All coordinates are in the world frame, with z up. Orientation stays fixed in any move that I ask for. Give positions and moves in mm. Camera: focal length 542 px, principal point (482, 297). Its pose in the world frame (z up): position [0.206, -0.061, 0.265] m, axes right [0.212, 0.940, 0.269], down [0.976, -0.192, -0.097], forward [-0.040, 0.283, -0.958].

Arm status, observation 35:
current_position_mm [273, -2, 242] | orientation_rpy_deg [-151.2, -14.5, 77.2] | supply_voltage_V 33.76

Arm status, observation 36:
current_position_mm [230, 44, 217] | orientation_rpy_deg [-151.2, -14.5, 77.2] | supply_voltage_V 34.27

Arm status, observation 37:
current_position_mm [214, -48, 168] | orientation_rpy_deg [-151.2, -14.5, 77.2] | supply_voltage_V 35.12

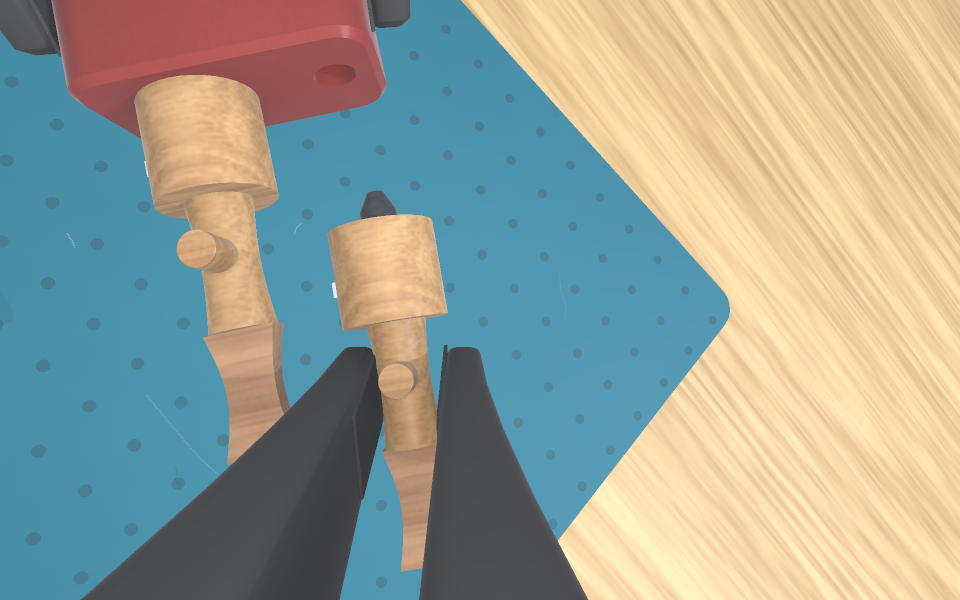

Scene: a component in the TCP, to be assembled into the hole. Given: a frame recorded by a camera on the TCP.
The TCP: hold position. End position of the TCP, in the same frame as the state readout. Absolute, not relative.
[214, -48, 168]
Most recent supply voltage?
35.12 V
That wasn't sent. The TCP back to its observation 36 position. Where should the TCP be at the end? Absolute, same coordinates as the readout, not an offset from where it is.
[230, 44, 217]
